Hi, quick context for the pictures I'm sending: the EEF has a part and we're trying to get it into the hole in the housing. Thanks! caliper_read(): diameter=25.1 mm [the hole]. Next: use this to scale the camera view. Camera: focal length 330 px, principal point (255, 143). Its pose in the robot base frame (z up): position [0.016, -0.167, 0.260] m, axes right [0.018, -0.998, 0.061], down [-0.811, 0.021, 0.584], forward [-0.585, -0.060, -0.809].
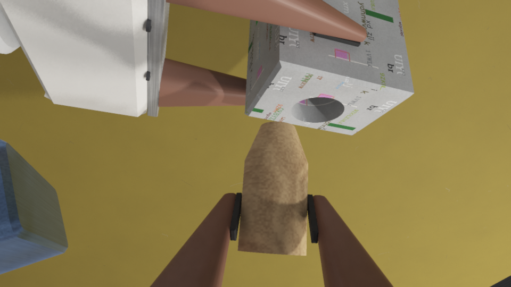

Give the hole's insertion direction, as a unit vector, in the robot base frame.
[0.52, -0.08, -0.85]
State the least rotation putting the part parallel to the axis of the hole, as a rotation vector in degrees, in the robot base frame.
[1, 6, 0]
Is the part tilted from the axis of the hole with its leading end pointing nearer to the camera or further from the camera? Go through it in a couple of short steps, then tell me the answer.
If it were straight, the part would be seen about 64° from end-on
It's seen about 70° from end-on
Its back end leans 70 - 64 = 6° further from the camera, so its leading end points nearer to the camera
So: nearer
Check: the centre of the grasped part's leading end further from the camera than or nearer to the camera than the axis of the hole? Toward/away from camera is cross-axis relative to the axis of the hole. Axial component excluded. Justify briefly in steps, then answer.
Leading end at (277, 127), hole at (317, 110)
Gap along the axis ≈ 18.3 mm
Pushed straight in, it lands at (278, 89)
Its miss has a component of 22.9 px nearer to the camera
Scale that way ≈ 1.13 px/mm
Offset = 22.9 / 1.13 = 20.3 mm
So: nearer
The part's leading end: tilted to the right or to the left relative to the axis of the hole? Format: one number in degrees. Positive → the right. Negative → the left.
2
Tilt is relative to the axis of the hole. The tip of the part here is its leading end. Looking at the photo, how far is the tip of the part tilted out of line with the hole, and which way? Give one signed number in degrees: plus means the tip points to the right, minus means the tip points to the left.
2°
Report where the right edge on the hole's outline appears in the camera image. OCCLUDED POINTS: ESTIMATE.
(344, 110)
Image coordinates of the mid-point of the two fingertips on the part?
(274, 198)
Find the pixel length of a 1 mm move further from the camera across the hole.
1.0
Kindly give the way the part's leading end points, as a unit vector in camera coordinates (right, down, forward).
[0.07, -0.95, 0.29]
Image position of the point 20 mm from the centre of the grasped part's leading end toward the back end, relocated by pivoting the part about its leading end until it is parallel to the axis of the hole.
(277, 174)
